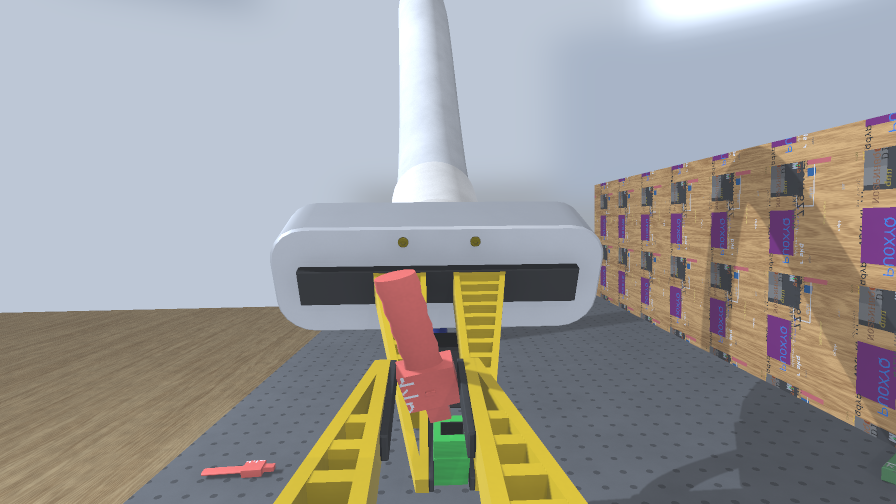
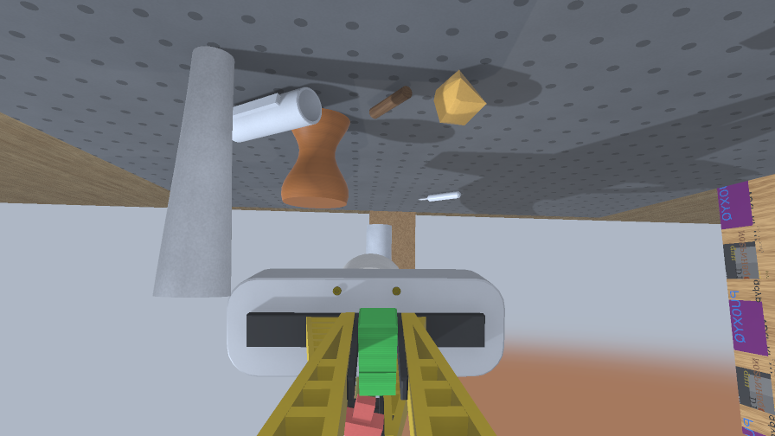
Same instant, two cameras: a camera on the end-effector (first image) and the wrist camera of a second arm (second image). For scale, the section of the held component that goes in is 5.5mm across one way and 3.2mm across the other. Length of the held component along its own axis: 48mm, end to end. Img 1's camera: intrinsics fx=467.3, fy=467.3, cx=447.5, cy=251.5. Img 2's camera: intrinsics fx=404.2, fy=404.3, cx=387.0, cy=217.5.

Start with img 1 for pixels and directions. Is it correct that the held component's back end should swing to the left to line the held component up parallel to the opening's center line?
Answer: no
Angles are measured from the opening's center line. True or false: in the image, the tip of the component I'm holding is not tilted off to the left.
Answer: True
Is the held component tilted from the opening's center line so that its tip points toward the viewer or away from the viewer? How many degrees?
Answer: 0°
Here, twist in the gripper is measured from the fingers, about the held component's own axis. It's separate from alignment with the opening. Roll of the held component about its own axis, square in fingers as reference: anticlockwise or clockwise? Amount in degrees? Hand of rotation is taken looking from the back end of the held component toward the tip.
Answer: 4° anticlockwise
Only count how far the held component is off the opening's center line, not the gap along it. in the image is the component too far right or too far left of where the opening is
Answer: too far left
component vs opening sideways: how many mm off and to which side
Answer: 3 mm, left
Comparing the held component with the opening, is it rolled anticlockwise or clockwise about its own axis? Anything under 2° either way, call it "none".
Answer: anticlockwise
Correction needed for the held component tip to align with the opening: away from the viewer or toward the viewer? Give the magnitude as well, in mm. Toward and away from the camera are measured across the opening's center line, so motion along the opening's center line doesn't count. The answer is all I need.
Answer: 1 mm away
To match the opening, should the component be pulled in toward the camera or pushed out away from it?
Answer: Pushed out
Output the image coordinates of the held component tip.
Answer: [440, 415]
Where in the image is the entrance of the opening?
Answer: [452, 428]
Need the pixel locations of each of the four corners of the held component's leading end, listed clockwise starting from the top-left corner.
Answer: [429, 412], [450, 408], [451, 418], [430, 423]
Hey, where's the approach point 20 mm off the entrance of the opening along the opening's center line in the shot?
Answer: [454, 381]
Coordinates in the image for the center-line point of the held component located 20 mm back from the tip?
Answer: [424, 365]
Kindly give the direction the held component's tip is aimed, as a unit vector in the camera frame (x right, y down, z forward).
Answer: [0.18, 0.79, 0.59]
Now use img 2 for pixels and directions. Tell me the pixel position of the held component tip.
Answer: [366, 399]
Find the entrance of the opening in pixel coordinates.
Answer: [377, 384]
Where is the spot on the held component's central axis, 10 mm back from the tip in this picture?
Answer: [359, 423]
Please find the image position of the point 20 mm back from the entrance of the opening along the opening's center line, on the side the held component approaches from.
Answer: [377, 432]
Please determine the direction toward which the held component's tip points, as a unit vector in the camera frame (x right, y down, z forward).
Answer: [0.21, -0.89, -0.39]
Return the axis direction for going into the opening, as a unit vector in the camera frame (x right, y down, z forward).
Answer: [0.02, -0.90, -0.43]
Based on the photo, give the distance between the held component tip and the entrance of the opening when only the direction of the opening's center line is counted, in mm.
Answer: 7
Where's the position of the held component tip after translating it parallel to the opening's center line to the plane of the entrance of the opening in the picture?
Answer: [366, 383]
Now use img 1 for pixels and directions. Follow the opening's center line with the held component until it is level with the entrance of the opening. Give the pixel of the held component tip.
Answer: [440, 430]
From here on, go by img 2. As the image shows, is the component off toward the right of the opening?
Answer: No
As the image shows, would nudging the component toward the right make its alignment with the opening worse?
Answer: No
